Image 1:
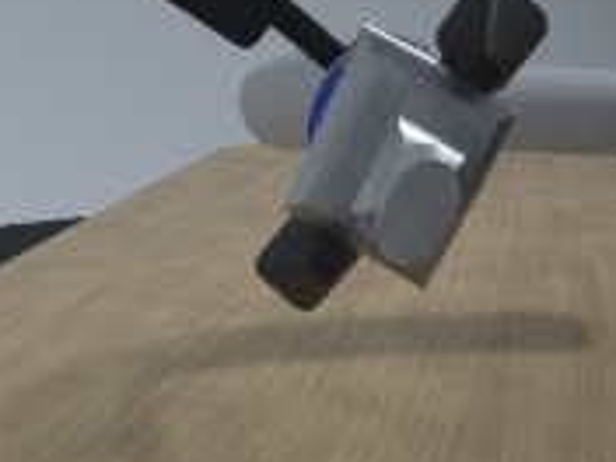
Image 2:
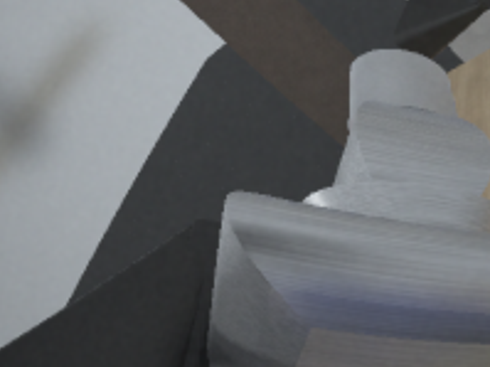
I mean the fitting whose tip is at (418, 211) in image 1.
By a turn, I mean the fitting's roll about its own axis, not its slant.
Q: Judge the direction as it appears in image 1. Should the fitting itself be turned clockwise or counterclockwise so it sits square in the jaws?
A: Clockwise

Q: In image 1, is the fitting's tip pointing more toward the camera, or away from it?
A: Toward
